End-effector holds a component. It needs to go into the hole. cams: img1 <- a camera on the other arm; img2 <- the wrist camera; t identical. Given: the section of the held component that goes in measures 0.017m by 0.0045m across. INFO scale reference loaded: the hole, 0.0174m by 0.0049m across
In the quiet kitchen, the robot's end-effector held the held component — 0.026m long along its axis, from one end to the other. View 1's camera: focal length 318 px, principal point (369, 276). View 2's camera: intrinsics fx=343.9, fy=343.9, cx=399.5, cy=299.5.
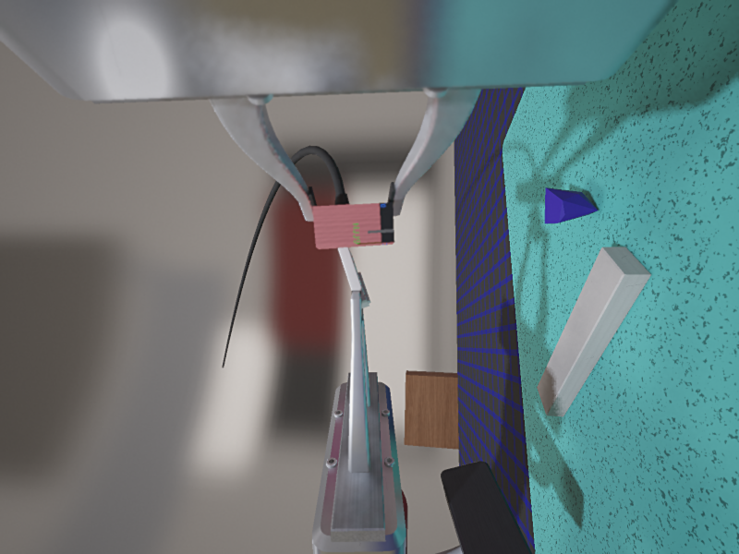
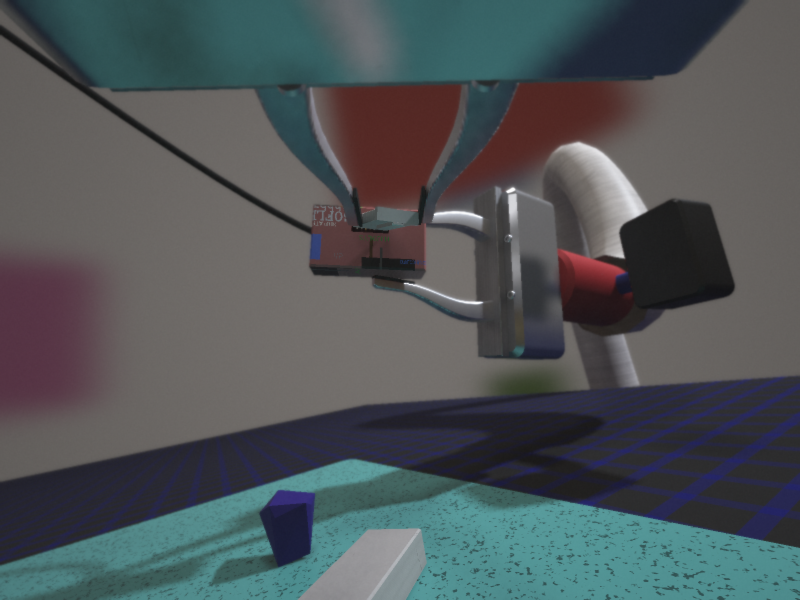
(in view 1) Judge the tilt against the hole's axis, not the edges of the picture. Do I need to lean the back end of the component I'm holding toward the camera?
No.

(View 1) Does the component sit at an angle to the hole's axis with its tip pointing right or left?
left

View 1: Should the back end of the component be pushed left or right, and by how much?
Left, 13°

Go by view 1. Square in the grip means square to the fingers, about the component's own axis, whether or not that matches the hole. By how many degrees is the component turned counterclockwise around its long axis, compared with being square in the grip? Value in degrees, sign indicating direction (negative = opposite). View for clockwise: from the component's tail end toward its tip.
-5

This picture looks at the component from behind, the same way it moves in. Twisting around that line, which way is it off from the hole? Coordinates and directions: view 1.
Counterclockwise.

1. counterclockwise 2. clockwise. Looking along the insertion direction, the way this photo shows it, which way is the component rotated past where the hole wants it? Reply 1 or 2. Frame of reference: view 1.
1
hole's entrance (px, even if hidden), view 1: (344, 242)
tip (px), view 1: (345, 252)
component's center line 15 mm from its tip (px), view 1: (355, 281)
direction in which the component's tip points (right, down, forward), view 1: [-0.31, -0.92, 0.24]
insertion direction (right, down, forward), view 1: [-0.06, -0.98, -0.18]
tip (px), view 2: (370, 223)
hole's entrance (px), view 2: (370, 227)
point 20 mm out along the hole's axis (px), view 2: (370, 207)
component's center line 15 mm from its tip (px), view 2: (385, 219)
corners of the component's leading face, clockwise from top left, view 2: (352, 216), (387, 220), (386, 230), (352, 226)
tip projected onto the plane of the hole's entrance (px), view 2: (370, 227)
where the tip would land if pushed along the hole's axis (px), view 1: (344, 242)
